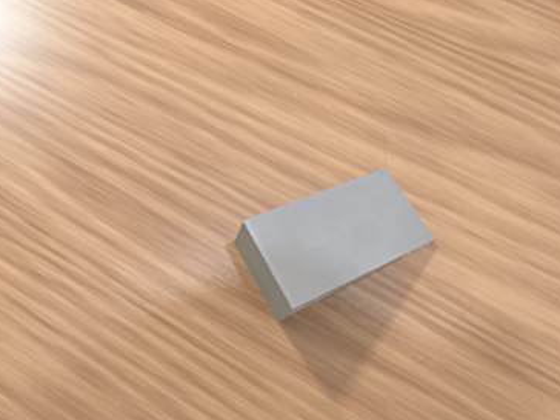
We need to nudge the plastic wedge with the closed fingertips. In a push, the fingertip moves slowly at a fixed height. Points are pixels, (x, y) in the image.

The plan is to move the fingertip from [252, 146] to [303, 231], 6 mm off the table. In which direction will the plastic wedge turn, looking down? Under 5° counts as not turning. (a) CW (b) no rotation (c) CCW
b
